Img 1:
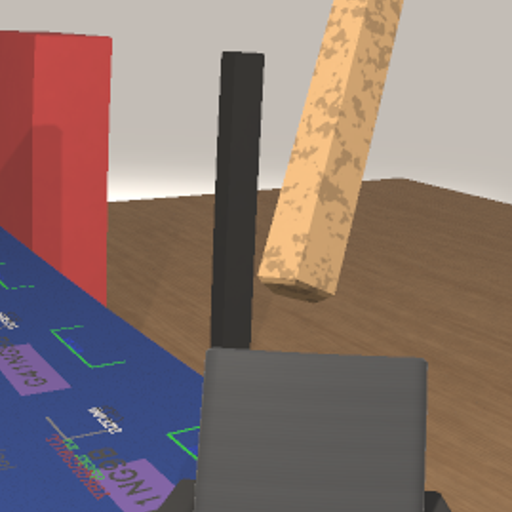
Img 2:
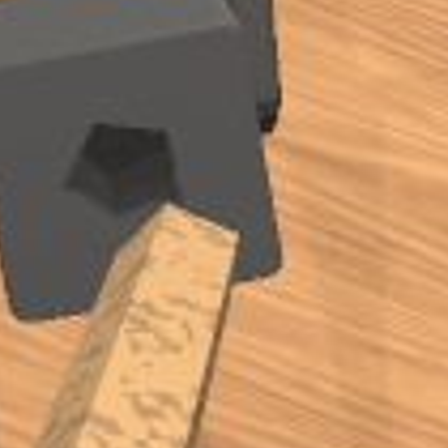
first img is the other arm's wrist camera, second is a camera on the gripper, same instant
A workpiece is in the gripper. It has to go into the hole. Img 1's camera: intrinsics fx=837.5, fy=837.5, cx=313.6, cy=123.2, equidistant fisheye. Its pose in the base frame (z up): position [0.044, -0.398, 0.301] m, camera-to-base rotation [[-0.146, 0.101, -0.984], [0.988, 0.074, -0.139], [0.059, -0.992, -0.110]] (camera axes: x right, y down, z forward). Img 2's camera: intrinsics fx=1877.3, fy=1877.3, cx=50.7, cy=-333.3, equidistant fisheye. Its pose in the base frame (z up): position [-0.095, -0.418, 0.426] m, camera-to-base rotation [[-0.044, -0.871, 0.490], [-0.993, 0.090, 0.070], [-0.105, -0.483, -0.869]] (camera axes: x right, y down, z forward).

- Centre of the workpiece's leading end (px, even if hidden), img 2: (181, 260)
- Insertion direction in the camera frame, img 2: [-0.01, -0.02, 1.00]
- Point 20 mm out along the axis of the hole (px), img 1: (323, 219)
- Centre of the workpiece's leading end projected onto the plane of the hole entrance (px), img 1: (289, 371)
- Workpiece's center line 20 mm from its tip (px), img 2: (151, 354)
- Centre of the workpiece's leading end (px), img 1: (294, 292)
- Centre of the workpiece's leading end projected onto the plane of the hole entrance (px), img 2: (172, 221)
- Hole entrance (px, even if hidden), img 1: (316, 368)
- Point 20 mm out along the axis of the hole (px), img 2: (136, 248)
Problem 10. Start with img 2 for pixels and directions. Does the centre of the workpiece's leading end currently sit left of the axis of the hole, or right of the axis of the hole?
Right
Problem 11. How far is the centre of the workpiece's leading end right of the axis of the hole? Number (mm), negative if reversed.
3.5
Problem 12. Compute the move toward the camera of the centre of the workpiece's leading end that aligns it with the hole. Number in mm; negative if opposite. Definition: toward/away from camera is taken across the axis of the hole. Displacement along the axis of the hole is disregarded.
5.1
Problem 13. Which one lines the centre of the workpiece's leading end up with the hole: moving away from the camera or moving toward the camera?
Toward
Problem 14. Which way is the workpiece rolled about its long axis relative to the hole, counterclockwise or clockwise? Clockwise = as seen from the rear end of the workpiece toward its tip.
Clockwise
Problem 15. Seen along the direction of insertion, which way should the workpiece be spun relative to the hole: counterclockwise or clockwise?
It should be spun counterclockwise.
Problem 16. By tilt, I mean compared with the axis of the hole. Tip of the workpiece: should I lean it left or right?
Left.
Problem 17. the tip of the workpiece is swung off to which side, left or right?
right
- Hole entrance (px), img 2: (125, 177)
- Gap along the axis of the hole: 10.9 mm
